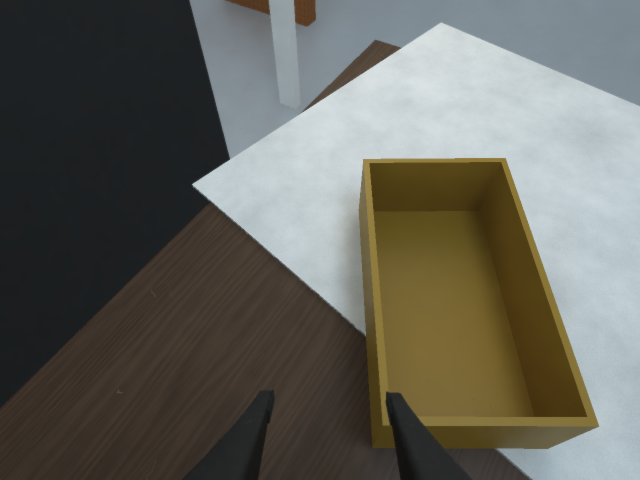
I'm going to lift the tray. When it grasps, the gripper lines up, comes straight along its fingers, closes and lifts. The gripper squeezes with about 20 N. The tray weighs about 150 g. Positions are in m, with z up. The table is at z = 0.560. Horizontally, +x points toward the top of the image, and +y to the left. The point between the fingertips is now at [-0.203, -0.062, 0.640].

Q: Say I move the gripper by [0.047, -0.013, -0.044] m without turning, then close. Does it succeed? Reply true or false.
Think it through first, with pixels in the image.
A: Open fingertips: [310, 332] and [393, 333]
Their height above the table: 0.037 m
Way in: clear.
The fingers overlap it by 0.031 m from their tips.
Width at the pads: 0.005 m
Once gripped, the pads press on it head-on.
Weight: about 150 g
Center of mass: [443, 293]
The pads can hold that.
Answer: true

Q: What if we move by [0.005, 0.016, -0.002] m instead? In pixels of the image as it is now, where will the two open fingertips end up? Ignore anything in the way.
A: [238, 386] and [347, 387]
